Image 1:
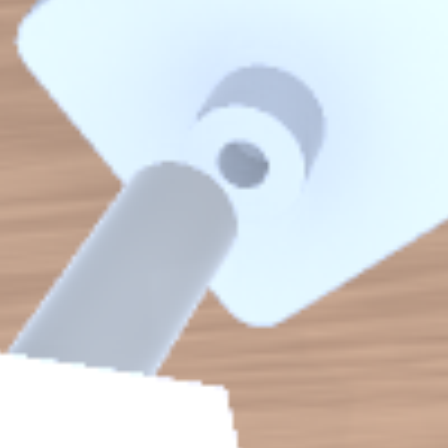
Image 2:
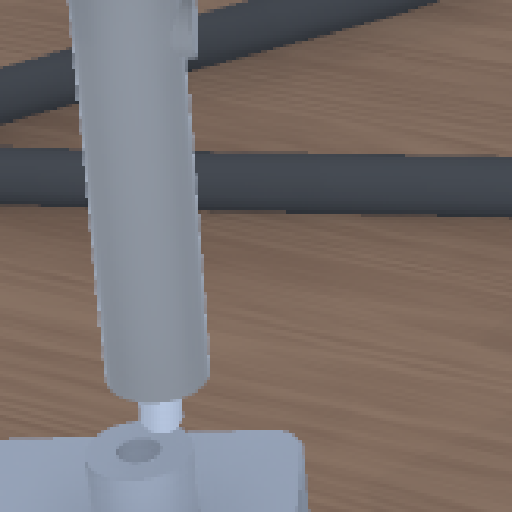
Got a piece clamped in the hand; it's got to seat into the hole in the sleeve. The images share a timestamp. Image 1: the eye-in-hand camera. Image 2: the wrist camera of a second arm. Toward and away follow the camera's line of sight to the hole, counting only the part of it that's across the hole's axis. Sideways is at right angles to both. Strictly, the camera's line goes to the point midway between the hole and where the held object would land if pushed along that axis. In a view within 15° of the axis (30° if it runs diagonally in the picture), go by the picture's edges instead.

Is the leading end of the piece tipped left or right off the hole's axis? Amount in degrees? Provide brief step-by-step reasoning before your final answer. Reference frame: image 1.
Leading end at (197, 188)
20 mm back along its center line: (110, 320)
If it were straight, that would be at (122, 324)
The difference has a component of 12.4 px left
At about 15.44 px/mm, that's 12.4 / 15.44 = 0.8 mm
Its tail end leans asin(0.8 / 20) = 2° that way, so its leading end points right
=> right, 2 degrees
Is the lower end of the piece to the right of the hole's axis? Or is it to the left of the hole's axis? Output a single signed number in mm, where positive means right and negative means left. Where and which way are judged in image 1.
-2.0
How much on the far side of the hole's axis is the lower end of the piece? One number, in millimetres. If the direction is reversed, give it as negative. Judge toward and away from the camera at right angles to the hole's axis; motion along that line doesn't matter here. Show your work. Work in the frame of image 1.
Image 1: leading end at (197, 188), hole at (242, 164)
Image 2: leading end at (162, 424), hole at (138, 450)
Let g be the gap along the axis, d the offset away from image 1's camera, and s the offset to the right in image 1
s ≈ -2.0 mm
In image 1 it looks 3.0 mm out along the axis: 0.49 g + 0.87 d + 0.01 s = 3.0
In image 2 it looks 1.9 mm out along the axis: 0.85 g + 0.14 d + 0.52 s = 1.9
Solving: g = 3.2 mm, d = 1.7 mm
=> 1.7
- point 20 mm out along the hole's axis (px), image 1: (172, 297)
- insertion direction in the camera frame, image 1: [0.21, -0.57, 0.79]
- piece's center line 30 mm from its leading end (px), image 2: (133, 99)
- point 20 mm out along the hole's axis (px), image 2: (113, 237)
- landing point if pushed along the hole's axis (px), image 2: (165, 456)
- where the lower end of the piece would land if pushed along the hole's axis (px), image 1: (208, 168)
